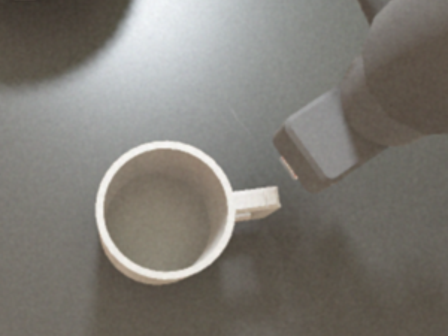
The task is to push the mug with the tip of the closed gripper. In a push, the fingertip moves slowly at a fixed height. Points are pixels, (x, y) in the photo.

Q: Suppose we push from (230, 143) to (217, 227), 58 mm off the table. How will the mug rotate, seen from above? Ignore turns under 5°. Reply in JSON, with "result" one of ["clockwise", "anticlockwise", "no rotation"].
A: {"result": "clockwise"}
